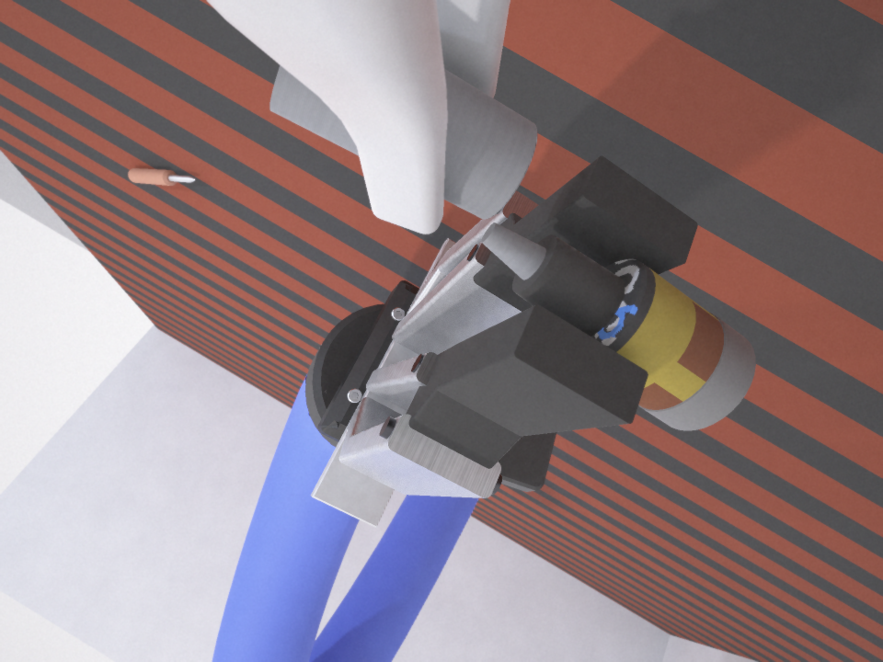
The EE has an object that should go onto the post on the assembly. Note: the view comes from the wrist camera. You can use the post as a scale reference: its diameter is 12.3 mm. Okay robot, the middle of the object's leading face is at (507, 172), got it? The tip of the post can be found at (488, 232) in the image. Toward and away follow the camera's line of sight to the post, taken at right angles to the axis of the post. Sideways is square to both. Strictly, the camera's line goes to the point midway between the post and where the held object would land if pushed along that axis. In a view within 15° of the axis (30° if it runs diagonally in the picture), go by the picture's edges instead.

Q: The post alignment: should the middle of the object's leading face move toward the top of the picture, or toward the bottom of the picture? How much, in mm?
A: Down, 9.0 mm

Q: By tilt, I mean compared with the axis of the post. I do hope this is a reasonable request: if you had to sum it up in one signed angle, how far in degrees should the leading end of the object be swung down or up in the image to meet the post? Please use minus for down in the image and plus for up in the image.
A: -7°

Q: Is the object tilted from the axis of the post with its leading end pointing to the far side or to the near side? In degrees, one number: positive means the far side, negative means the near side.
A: 7

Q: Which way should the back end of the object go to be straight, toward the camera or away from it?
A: Away from the camera, by 7°.

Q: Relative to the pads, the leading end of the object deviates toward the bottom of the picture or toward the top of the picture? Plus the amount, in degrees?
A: Up, 4°
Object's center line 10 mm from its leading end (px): (451, 141)
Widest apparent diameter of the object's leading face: 108 px
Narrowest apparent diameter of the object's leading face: 32 px
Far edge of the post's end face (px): (486, 230)
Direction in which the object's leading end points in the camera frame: [0.87, 0.36, 0.33]
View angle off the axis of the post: 77°
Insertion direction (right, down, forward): [0.83, 0.50, 0.25]
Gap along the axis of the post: 2.5 mm
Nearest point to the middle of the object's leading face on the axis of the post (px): (475, 223)
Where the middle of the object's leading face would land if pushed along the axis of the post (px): (519, 181)
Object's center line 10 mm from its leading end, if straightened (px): (454, 133)
